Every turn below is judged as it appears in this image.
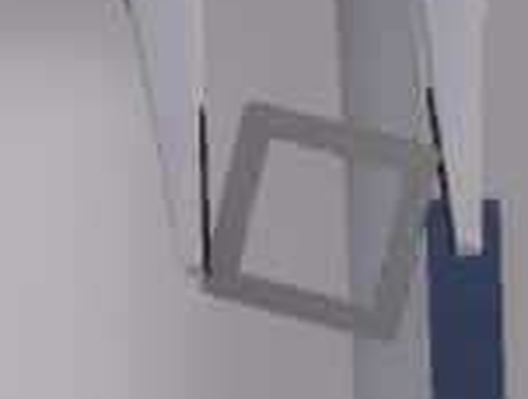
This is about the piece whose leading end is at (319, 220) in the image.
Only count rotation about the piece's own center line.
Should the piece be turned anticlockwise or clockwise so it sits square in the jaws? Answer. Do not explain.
anticlockwise
